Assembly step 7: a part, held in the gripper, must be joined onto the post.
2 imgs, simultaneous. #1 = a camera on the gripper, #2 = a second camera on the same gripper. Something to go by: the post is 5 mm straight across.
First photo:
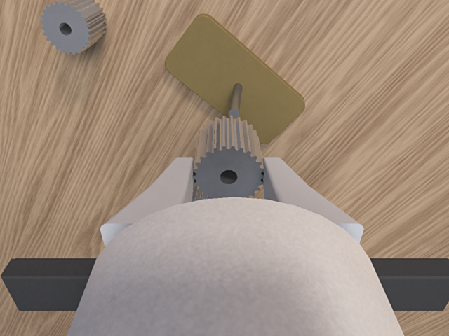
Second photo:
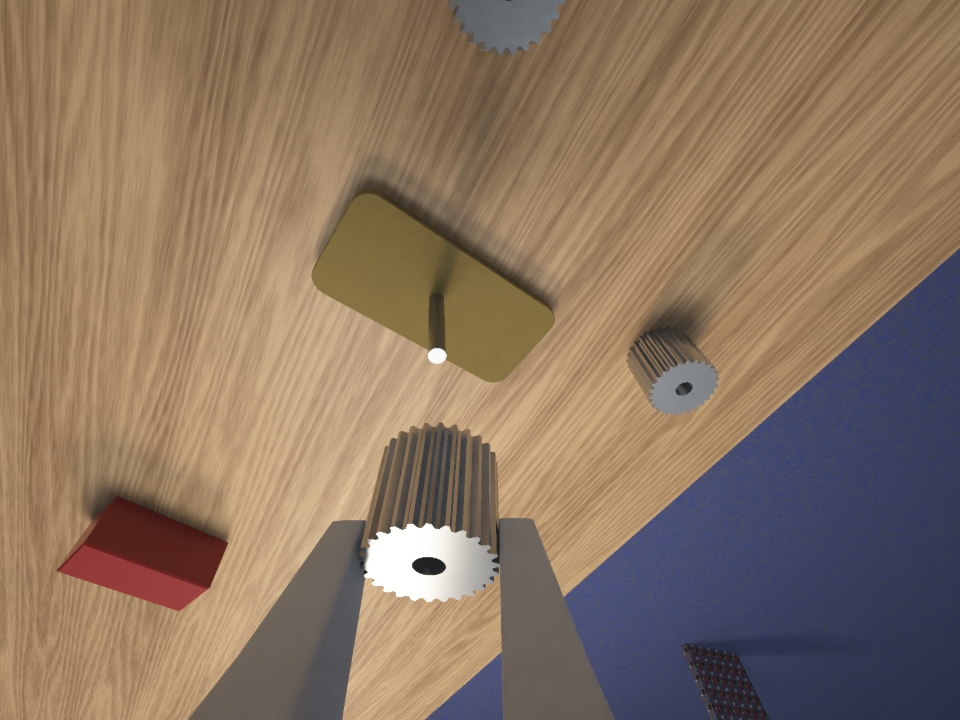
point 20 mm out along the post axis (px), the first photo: [230, 133]
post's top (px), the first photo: [233, 113]
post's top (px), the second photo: [437, 355]
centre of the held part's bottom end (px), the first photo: [227, 143]
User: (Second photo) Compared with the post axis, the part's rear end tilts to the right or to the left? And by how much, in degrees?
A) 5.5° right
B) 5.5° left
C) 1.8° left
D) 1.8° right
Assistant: B
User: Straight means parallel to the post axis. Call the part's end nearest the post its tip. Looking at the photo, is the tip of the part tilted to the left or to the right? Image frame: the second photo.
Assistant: To the right.
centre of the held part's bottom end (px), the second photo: [439, 464]
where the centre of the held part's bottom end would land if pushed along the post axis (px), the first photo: [233, 105]
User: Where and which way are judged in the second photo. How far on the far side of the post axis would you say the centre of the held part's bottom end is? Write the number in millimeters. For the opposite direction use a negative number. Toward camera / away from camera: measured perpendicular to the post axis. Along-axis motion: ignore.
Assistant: +4.1
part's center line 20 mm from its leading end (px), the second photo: [430, 550]
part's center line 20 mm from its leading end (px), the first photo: [228, 172]
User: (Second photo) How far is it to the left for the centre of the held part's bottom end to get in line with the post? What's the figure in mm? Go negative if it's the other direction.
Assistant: +0.3
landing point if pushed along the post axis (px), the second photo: [438, 368]
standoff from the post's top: 35.5 mm
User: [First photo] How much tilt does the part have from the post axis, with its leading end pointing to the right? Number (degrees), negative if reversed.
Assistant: -5.5
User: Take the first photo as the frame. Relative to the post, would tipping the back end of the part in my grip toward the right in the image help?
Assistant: No
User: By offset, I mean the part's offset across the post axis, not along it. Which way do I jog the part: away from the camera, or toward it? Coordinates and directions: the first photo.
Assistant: away
